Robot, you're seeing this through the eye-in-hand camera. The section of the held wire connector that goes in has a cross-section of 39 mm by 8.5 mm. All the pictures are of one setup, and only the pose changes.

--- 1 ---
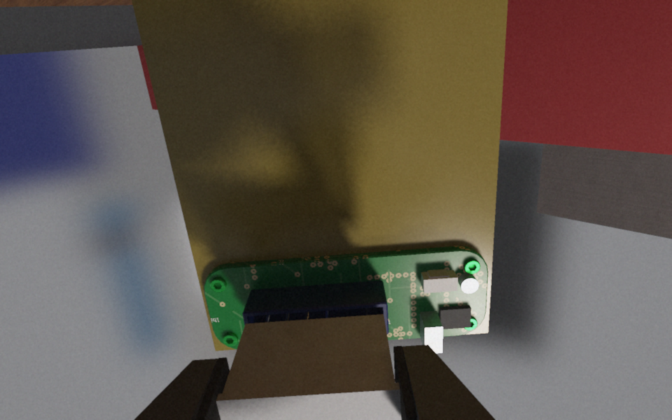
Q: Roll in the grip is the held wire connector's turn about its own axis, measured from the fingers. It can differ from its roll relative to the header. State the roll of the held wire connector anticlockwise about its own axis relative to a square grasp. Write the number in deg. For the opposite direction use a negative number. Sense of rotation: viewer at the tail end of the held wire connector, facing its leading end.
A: 0
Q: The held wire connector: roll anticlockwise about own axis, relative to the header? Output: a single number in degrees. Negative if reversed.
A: 0
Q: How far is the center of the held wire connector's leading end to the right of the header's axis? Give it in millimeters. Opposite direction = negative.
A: 0

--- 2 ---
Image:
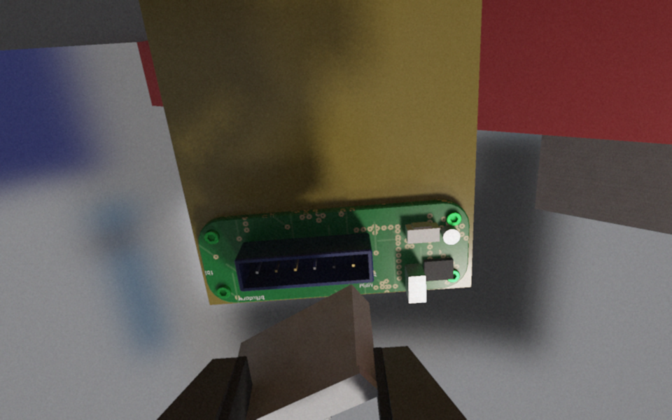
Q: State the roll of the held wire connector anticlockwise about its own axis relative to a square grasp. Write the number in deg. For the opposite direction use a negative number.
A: 30
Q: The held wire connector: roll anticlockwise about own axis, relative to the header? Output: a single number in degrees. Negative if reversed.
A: 30
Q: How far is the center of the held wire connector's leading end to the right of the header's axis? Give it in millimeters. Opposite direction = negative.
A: 1

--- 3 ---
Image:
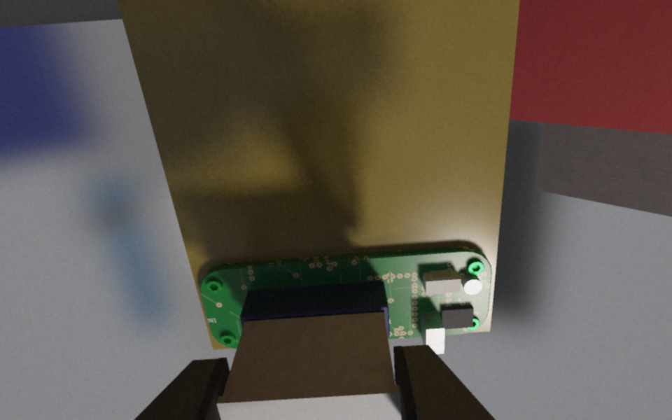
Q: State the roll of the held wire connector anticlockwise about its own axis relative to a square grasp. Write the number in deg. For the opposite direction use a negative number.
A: 0
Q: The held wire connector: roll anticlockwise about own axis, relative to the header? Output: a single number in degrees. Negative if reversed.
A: 0
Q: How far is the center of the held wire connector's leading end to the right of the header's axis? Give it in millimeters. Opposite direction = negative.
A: 0

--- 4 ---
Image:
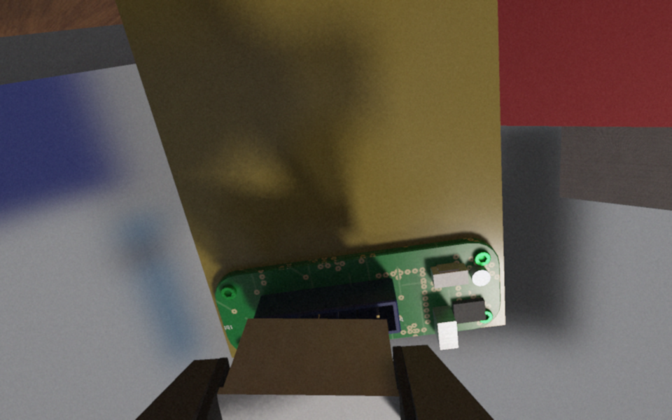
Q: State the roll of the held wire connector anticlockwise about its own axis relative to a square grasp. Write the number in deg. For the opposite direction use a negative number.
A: -5
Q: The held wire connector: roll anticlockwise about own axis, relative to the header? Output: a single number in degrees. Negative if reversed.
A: -9
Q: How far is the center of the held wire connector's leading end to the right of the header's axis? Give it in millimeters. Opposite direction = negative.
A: -3

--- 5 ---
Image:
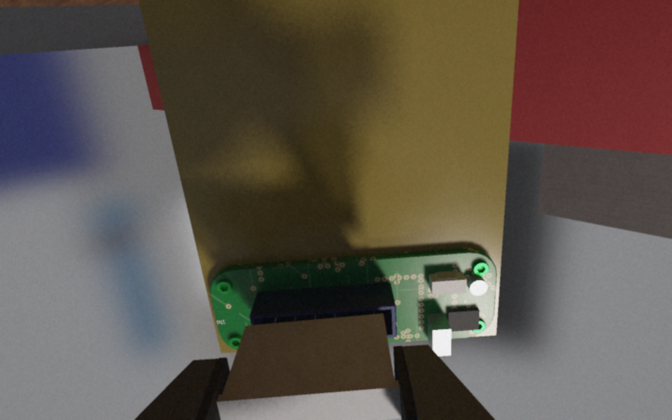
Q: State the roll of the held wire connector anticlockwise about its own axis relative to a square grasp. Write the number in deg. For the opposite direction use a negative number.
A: 1
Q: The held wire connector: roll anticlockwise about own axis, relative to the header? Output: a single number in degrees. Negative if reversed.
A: 1
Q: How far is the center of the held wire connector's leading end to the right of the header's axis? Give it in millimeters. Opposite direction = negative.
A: -2
